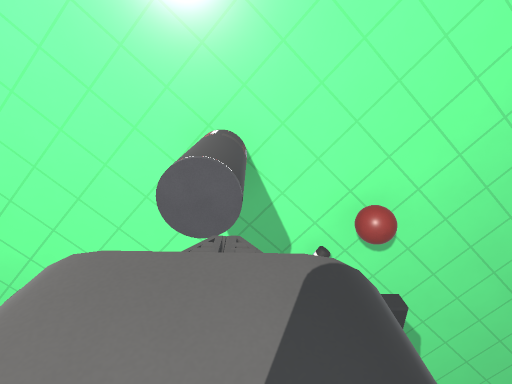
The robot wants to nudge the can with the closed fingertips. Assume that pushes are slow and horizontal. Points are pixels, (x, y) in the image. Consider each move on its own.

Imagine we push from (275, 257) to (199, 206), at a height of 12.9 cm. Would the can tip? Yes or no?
Yes

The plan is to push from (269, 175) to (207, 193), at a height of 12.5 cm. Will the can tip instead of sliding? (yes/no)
yes
